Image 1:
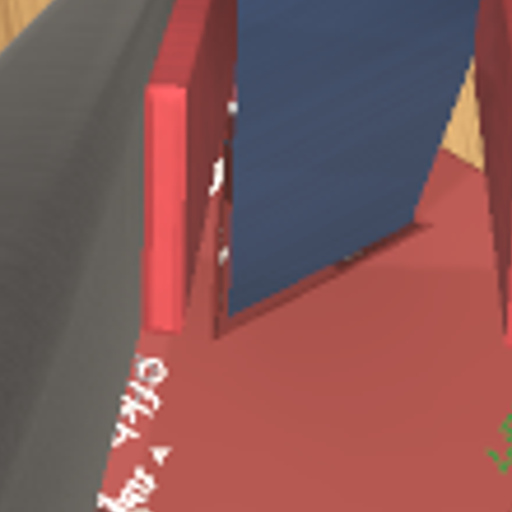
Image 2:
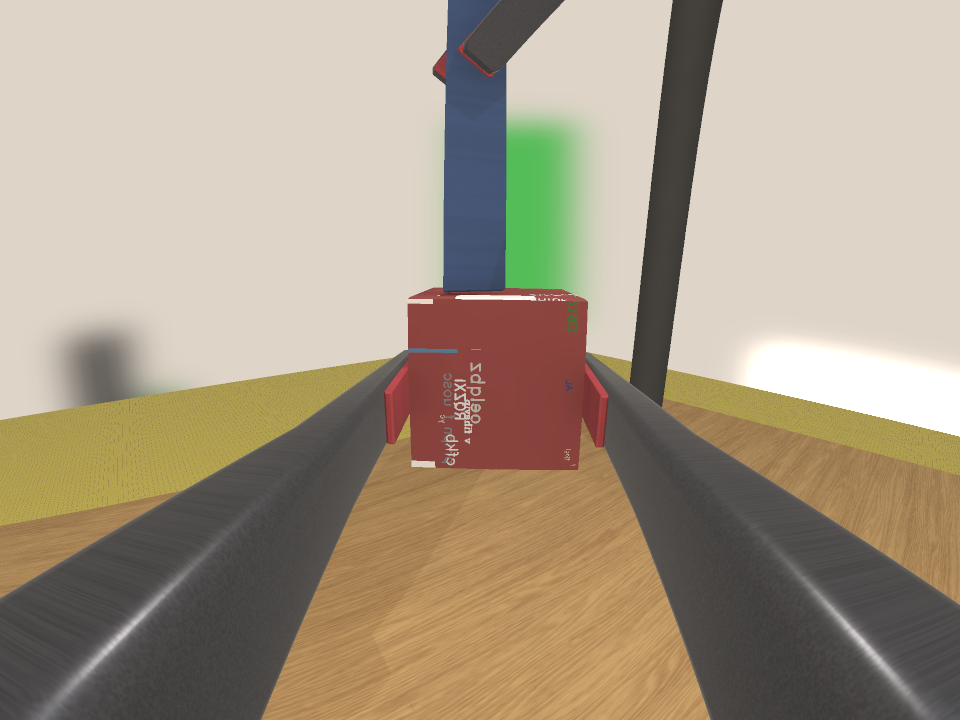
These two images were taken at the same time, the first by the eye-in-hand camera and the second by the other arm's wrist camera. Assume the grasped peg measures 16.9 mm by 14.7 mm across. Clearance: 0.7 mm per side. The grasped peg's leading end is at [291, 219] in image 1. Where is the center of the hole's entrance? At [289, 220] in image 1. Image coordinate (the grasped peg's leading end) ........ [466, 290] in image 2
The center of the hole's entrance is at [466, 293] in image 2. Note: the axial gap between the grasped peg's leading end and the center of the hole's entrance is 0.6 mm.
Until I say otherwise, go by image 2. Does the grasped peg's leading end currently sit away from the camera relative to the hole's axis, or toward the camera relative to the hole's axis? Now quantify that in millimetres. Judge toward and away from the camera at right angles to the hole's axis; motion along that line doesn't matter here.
Away, 0.2 mm
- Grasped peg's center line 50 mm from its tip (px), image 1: [318, 42]
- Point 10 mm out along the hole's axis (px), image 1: [293, 192]
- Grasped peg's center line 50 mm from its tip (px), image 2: [468, 98]
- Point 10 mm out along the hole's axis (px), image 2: [466, 253]
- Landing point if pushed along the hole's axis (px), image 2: [466, 293]
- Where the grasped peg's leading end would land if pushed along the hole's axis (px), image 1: [291, 221]
